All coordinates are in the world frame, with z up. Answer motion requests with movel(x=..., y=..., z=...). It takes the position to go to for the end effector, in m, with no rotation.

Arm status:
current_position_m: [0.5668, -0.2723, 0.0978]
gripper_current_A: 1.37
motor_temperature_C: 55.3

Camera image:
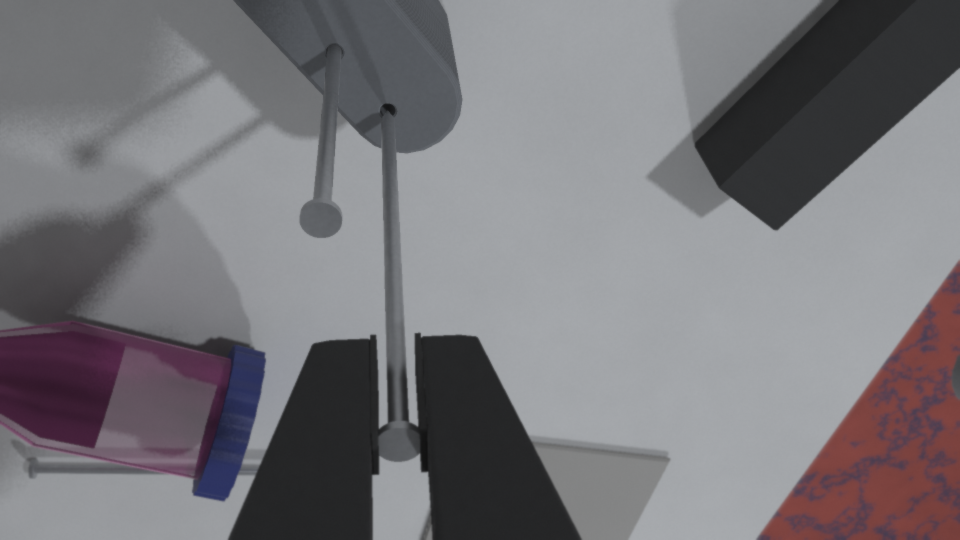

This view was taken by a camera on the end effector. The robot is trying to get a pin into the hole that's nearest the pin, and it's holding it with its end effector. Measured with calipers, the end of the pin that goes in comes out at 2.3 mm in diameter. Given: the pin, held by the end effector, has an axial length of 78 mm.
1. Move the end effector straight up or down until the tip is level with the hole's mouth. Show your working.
Now at [0.5668, -0.2723, 0.0978]
Move by [0.0000, 0.0000, -0.0002]
x: 0.5668 + 0.0000 = 0.5668
y: -0.2723 + 0.0000 = -0.2723
z: 0.0978 - 0.0002 = 0.0976
So: movel(x=0.5668, y=-0.2723, z=0.0976)
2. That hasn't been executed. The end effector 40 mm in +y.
movel(x=0.5668, y=-0.2323, z=0.0978)
